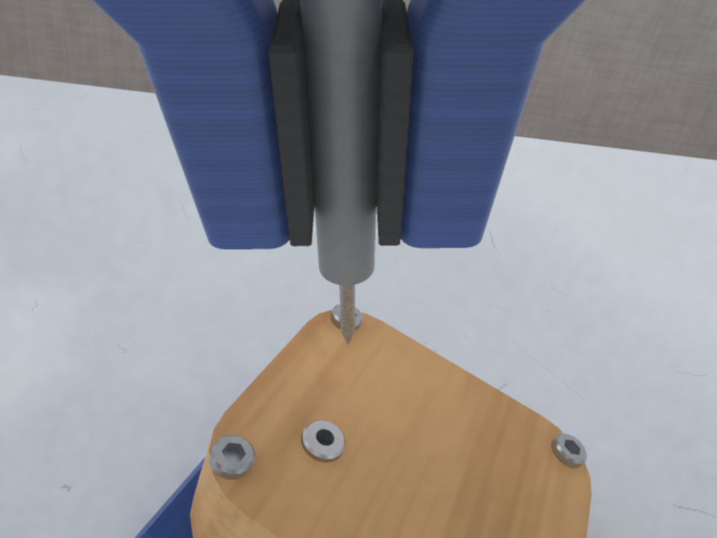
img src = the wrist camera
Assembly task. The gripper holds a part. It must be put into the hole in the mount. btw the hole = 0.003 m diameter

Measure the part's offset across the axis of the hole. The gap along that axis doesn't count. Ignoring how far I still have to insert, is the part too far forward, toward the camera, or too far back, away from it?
It's too far back.
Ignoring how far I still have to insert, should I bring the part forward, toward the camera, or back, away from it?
I should bring it forward.
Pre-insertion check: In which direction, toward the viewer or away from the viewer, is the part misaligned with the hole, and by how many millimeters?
Away from the viewer, 7.5 mm
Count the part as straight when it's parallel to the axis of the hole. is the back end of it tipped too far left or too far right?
left
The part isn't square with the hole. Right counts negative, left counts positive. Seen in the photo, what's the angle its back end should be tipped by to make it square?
-15°
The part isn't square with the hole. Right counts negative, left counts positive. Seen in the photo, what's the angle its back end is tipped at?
15°
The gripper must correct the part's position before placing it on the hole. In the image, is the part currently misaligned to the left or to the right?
To the left
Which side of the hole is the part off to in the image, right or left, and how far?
Left, 3.0 mm
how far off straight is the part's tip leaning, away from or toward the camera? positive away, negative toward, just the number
+12°
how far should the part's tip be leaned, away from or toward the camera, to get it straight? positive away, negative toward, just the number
-12°
